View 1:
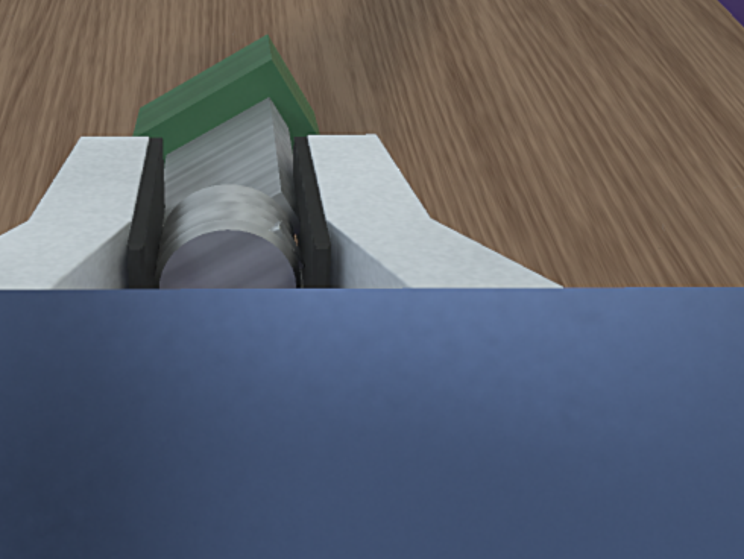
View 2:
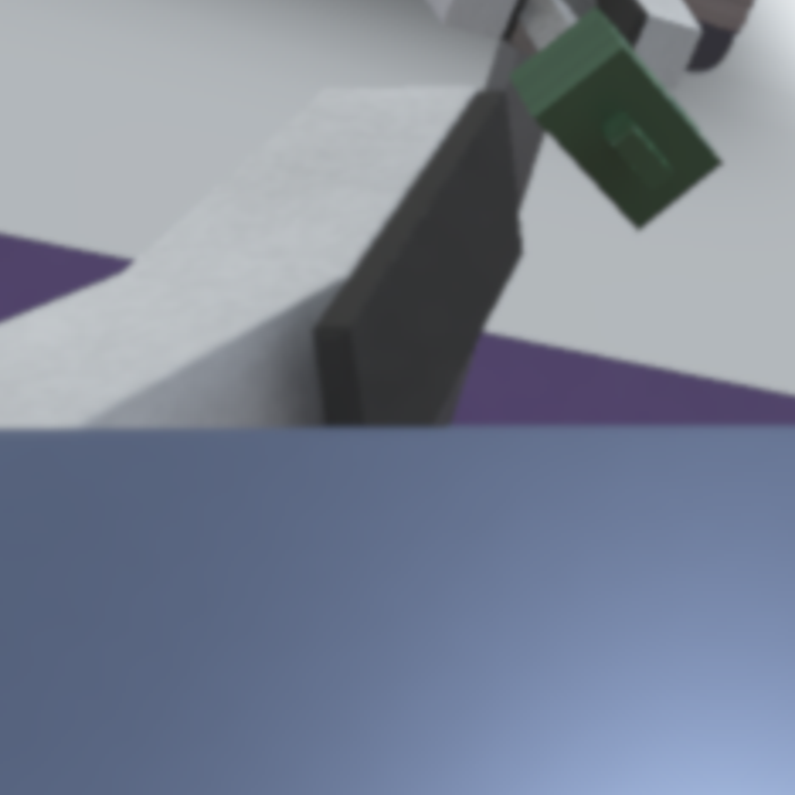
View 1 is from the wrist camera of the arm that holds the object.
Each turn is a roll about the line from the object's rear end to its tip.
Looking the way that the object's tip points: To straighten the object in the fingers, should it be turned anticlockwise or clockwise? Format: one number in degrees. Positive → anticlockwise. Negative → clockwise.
-30

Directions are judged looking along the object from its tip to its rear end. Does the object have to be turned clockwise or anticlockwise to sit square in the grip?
anticlockwise
